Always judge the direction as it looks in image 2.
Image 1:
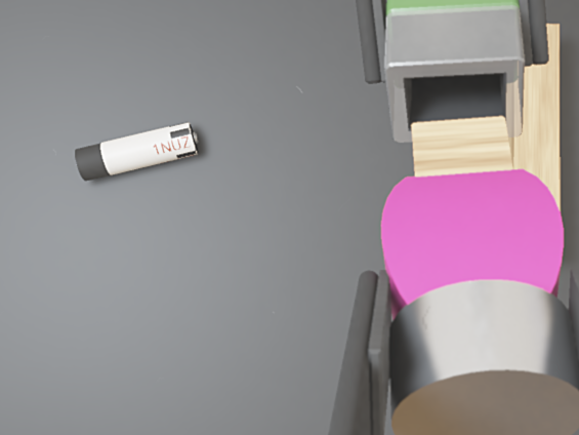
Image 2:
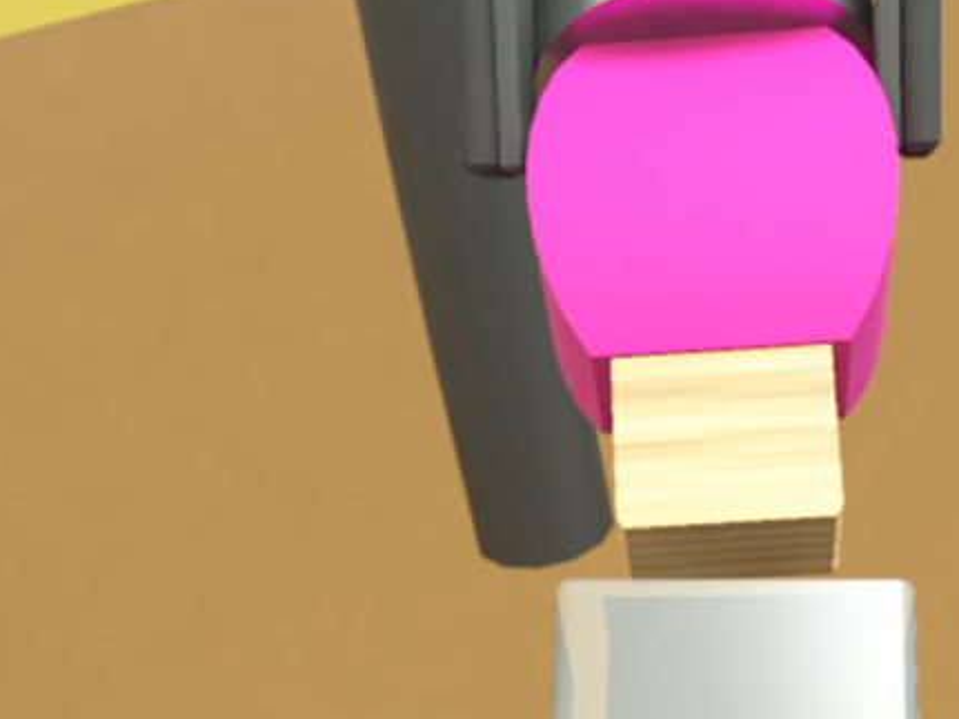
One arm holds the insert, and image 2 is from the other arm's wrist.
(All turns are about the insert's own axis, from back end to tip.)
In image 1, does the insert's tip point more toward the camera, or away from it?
away
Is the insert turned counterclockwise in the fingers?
no
